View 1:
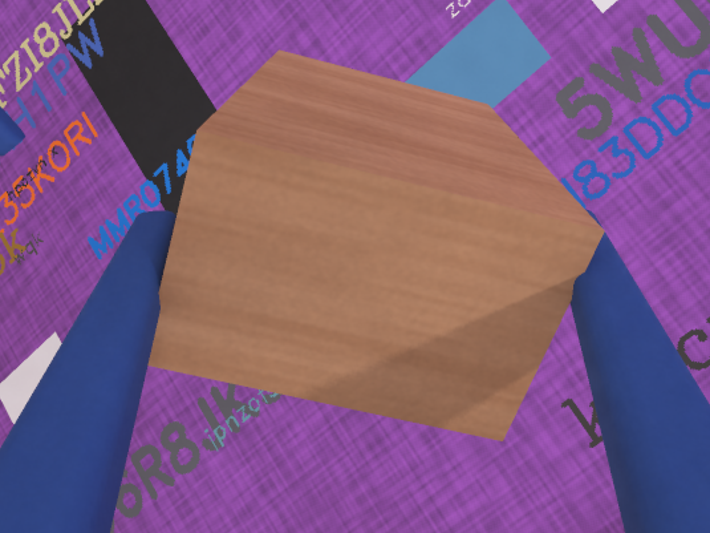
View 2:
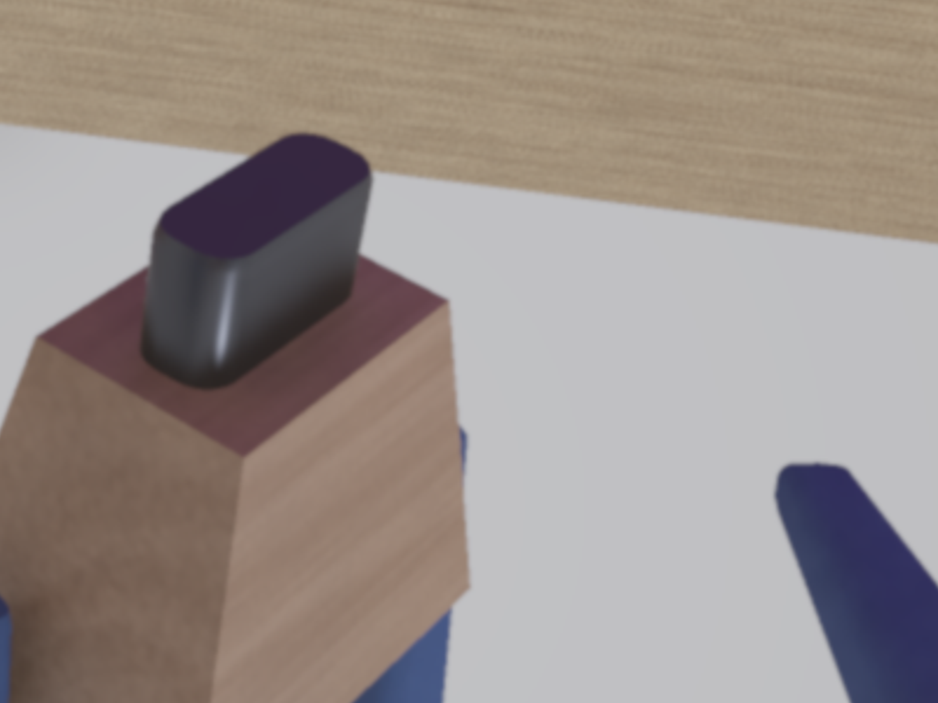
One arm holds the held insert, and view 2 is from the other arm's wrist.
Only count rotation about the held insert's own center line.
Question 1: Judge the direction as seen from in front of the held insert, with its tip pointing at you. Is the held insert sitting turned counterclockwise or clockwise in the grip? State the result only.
Counterclockwise
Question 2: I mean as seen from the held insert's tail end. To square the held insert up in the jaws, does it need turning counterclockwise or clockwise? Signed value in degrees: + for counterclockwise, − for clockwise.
16
